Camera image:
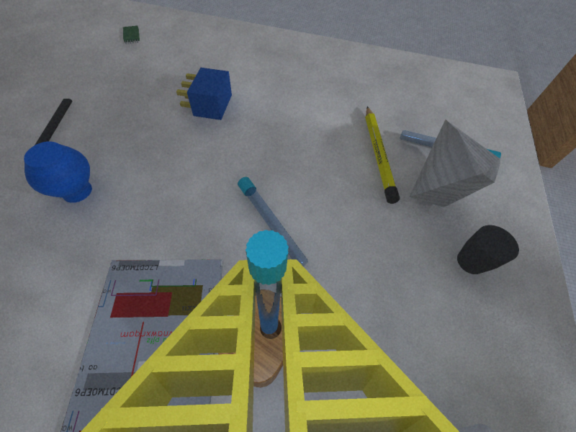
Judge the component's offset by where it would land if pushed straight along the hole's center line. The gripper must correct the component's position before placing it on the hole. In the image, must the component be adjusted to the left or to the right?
To the right
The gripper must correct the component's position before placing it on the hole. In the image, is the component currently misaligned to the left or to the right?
To the left
